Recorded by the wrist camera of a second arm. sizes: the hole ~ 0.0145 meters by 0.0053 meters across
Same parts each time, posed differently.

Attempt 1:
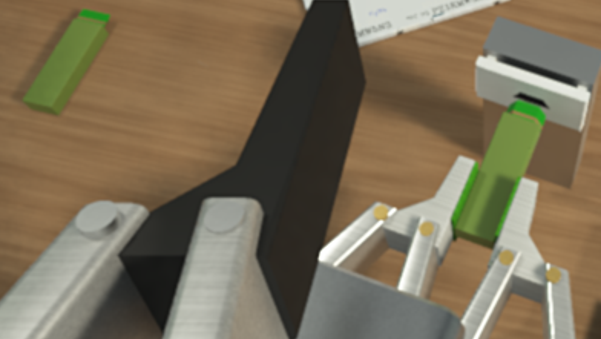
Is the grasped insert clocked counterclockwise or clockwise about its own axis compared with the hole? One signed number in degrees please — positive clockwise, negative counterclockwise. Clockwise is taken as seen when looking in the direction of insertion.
0
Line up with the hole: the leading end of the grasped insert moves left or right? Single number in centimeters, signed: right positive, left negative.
0.0
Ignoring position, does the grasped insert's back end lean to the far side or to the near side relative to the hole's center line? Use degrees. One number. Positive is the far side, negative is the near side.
0
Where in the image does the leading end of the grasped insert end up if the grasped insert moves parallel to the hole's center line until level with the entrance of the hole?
x=531, y=99

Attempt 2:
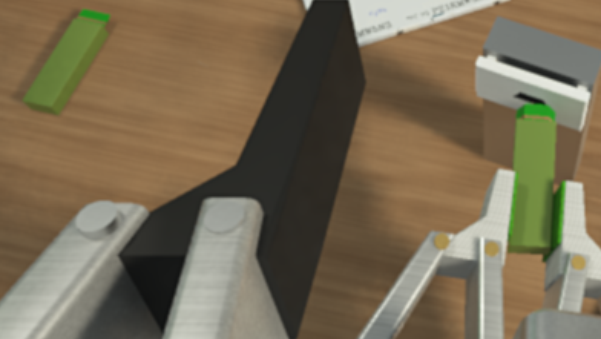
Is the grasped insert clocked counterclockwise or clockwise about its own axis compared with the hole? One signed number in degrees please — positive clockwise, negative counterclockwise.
0
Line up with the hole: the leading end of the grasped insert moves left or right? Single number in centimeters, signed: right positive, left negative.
-0.3
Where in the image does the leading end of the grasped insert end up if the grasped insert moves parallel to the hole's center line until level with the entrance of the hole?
x=538, y=101
